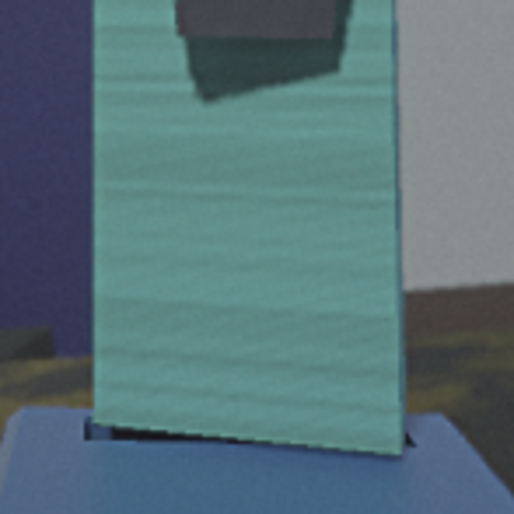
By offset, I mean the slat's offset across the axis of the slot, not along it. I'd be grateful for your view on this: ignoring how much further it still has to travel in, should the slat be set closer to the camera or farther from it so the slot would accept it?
farther

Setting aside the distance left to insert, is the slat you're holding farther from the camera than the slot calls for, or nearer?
Nearer
